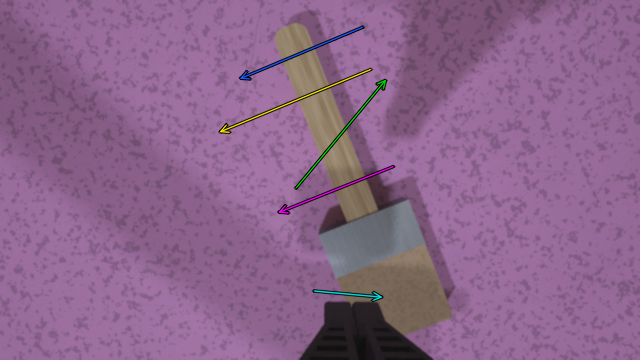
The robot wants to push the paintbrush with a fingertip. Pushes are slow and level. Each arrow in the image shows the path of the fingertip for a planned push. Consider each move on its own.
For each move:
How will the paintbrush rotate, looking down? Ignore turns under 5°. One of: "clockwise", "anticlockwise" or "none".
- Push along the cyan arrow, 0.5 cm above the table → anticlockwise
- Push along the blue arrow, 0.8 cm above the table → anticlockwise
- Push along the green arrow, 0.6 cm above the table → clockwise
